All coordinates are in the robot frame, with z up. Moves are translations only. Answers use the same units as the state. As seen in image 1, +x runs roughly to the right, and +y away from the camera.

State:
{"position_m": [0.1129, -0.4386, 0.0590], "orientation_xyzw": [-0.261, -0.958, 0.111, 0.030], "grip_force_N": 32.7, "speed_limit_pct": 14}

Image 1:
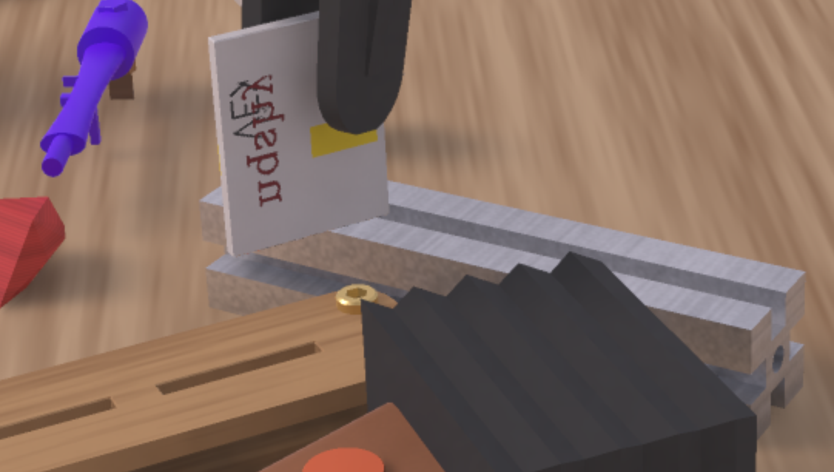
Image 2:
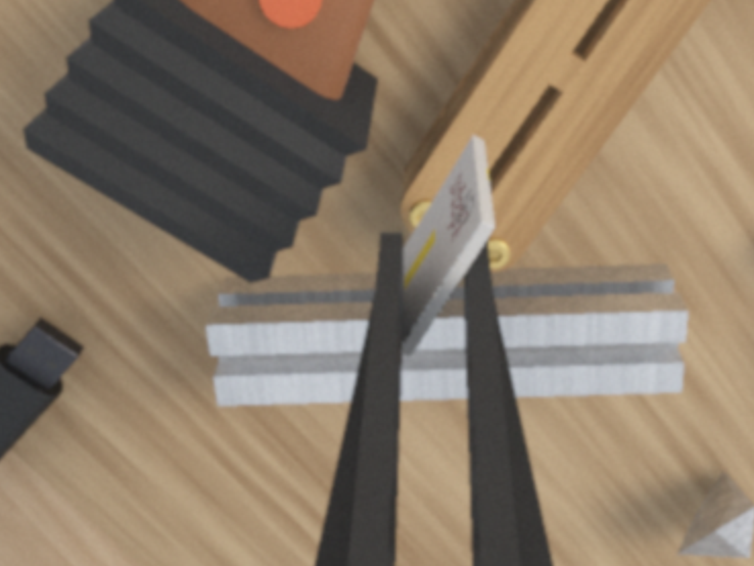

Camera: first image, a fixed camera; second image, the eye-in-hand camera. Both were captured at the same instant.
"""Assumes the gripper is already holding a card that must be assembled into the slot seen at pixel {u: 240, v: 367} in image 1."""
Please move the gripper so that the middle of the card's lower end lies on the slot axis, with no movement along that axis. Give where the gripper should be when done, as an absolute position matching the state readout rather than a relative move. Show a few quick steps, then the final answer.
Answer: Now at [0.1129, -0.4386, 0.0590]
Move by [-0.0126, 0.0080, 0.0000]
x: 0.1129 - 0.0126 = 0.1003
y: -0.4386 + 0.0080 = -0.4306
z: 0.0590 + 0.0000 = 0.0590
Final answer: [0.1003, -0.4306, 0.0590]
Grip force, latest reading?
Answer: 32.7 N
